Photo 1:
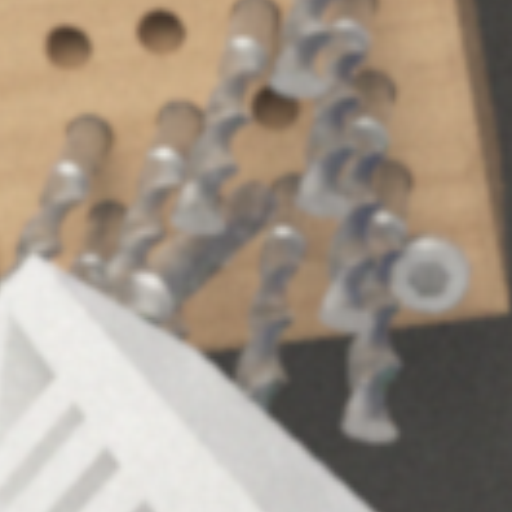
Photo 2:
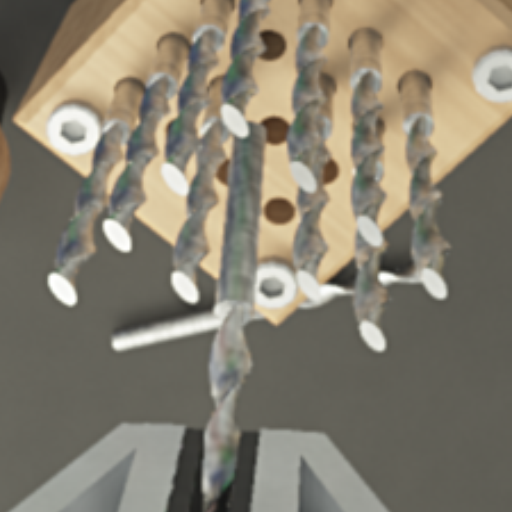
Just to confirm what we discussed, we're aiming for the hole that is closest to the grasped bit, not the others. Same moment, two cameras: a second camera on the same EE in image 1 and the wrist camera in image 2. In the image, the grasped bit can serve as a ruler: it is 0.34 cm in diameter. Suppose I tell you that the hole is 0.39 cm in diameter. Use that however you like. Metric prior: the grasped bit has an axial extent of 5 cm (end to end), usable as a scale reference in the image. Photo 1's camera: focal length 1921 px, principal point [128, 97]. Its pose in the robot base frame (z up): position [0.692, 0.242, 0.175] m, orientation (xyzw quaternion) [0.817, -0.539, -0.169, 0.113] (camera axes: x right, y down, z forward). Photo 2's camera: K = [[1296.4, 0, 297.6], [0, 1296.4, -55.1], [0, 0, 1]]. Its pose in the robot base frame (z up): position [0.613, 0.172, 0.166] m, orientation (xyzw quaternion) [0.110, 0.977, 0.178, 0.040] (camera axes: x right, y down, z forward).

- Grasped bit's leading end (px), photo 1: [257, 202]
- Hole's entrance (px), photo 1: [275, 107]
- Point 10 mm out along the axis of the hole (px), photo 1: [263, 158]
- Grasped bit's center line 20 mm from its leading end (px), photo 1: [156, 291]
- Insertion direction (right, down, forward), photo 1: [0.15, -0.37, 0.92]
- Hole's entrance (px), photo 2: [269, 45]
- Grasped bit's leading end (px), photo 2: [249, 130]
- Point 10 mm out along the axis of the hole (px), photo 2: [263, 86]
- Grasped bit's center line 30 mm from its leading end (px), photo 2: [227, 394]
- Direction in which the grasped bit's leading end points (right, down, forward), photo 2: [0.03, -0.58, 0.81]
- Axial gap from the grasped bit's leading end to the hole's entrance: 19.3 mm
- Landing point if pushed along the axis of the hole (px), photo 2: [262, 46]
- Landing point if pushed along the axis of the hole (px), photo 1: [279, 99]
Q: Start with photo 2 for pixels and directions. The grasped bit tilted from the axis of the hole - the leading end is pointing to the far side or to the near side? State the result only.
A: Near side
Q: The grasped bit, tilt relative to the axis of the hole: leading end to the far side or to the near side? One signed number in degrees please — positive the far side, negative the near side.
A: -15
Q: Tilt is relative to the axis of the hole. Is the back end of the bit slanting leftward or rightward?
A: It slants rightward.
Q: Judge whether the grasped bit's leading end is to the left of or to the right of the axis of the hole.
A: Left
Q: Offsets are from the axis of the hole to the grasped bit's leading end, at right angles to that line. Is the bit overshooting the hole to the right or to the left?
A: left
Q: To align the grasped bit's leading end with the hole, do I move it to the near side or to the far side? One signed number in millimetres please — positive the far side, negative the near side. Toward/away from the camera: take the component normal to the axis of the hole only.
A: -0.2
